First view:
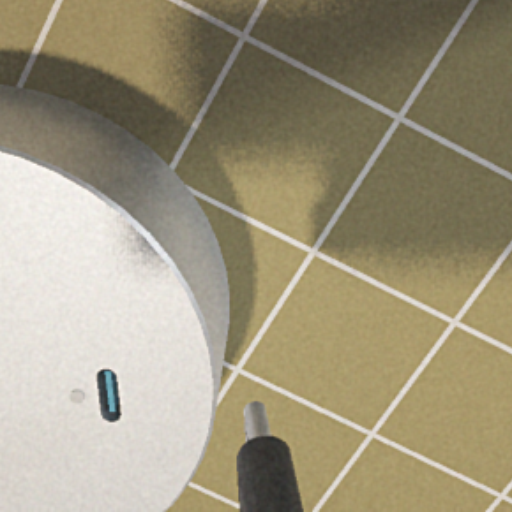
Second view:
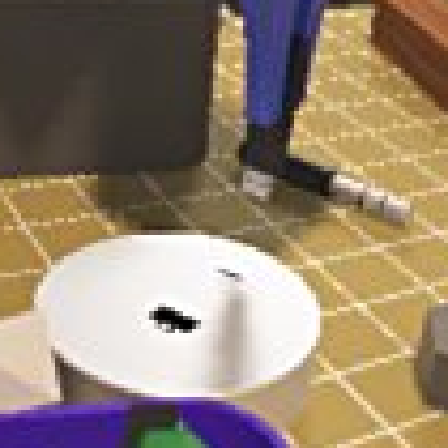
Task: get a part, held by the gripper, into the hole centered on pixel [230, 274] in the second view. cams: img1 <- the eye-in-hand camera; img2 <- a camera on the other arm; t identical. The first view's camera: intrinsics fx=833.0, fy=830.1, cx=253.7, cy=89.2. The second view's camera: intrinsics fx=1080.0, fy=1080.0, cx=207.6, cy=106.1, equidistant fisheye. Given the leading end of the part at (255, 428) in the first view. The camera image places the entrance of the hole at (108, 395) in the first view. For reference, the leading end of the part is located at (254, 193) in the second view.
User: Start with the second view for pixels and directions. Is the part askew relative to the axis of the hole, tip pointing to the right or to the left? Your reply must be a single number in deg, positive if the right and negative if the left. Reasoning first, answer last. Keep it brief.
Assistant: Tip at (254, 193)
30 mm back along its center line: (280, 86)
If it were straight, that would be at (265, 89)
The difference has a component of 14.2 px to the right
At about 3.88 px/mm, that's 14.2 / 3.88 = 3.7 mm
Its tail end leans asin(3.7 / 30) = 7° that way, so its tip points to the left
So: -7
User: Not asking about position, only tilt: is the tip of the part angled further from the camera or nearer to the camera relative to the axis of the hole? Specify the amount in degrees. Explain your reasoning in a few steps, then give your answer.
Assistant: If it were straight, the part would be seen about 62° from end-on
It's seen about 71° from end-on
Its tail end leans 71 - 62 = 9° further from the camera, so its tip points nearer to the camera
So: 9° nearer
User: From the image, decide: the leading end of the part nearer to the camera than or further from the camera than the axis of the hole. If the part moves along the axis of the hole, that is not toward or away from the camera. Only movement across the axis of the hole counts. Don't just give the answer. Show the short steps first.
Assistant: The second view: tip at (254, 193), hole at (230, 274)
The first view: tip at (255, 428), hole at (108, 395)
Let g be the gap along the axis, d the offset away from the second view's camera, and s the offset to the right in the second view
s ≈ 3.8 mm
In the second view it looks 22.1 mm out along the axis: 0.85 g + 0.53 d = 22.1
In the first view it looks -1.3 mm out along the axis: 0.66 g - 0.56 d + 0.5 s = -1.3
Solving: g = 12.9 mm, d = 21.0 mm
So: Further
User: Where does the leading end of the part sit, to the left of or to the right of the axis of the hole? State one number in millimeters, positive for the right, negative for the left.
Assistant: 3.8
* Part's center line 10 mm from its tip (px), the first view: (268, 500)
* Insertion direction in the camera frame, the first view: [0.06, -0.33, 0.94]
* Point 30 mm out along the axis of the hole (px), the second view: (241, 169)
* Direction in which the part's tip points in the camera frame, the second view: [-0.21, 0.94, 0.26]
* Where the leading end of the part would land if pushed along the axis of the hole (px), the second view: (249, 234)
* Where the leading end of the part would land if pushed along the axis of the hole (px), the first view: (261, 357)
